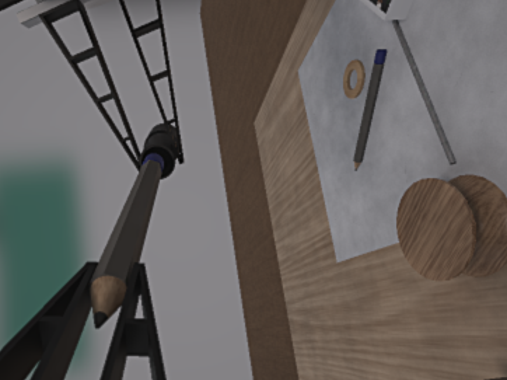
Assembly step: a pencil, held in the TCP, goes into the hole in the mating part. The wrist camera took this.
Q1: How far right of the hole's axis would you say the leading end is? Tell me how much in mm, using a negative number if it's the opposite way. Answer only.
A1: -1.2

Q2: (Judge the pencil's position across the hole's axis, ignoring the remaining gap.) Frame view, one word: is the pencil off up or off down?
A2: up

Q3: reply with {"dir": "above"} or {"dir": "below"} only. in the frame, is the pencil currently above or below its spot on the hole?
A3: {"dir": "above"}

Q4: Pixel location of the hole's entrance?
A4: (157, 162)

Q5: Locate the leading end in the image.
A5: (154, 162)

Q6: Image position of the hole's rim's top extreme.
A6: (156, 146)

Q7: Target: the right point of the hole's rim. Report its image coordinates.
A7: (173, 162)

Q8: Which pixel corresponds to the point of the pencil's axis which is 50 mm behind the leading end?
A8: (143, 192)

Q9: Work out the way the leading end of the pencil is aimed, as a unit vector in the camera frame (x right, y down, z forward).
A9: [0.03, -0.40, 0.92]

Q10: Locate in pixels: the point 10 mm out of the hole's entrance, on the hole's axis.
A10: (155, 166)

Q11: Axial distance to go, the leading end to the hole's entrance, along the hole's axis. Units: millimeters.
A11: Unclear from this far: about 0 to 10 mm. A closer look would settle it.

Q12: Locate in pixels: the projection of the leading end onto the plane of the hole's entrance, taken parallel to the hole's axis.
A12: (155, 160)

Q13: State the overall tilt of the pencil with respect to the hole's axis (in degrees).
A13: 0°
